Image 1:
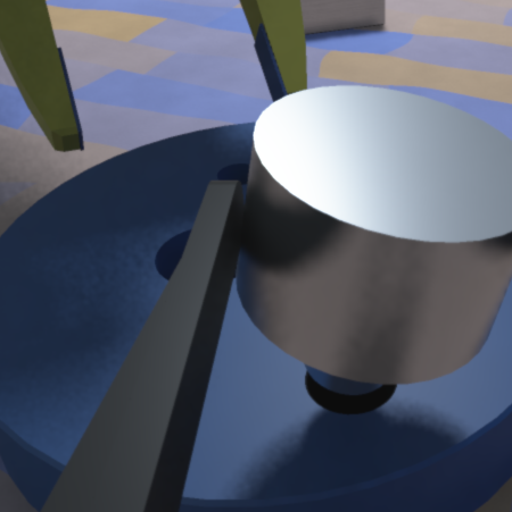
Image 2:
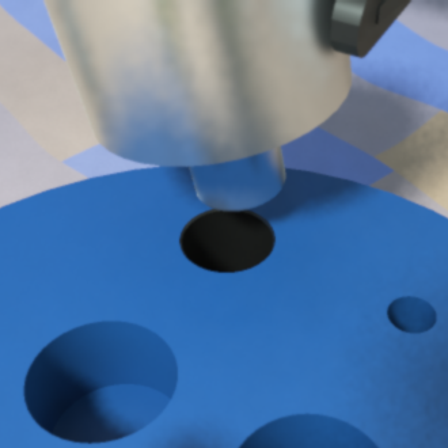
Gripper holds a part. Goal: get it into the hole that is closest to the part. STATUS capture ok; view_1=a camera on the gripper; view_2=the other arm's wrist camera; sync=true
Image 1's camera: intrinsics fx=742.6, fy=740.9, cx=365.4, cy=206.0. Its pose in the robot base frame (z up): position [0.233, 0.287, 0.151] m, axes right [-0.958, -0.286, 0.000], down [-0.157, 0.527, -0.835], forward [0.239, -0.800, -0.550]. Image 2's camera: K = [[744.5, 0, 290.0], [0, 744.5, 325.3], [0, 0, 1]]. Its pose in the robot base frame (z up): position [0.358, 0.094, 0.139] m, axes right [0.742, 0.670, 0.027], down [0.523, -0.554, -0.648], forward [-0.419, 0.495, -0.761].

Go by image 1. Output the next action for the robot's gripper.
Swing the part's top 11° to the left, pivoting on its tip. Shift the part 0.9 mm to the right and 5.5 mm further from the camera. Then slide it straight in.
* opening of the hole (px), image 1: (351, 378)
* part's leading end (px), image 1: (346, 361)
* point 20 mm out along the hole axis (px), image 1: (350, 310)
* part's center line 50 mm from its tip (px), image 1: (399, 158)
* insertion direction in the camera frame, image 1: [0.00, 0.84, 0.55]
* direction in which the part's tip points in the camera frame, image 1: [-0.20, 0.81, 0.55]
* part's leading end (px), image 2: (241, 185)
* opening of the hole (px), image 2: (227, 238)
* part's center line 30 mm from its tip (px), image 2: (209, 47)
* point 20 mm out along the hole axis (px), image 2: (223, 163)
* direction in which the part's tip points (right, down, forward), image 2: [0.15, 0.71, 0.69]
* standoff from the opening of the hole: 10.9 mm
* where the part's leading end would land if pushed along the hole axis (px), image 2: (242, 224)
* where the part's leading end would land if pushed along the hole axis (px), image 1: (347, 397)
